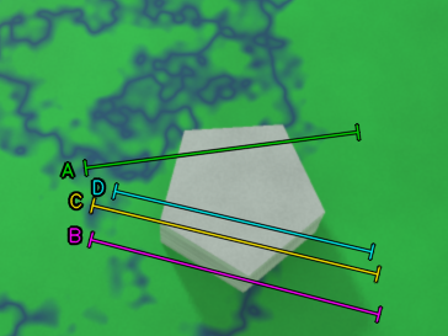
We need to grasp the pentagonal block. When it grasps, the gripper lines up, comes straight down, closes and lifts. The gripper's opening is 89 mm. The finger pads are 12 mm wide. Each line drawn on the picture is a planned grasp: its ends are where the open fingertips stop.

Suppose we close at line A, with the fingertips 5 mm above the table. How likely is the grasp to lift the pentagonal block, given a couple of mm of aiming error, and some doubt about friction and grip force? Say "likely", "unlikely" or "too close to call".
likely
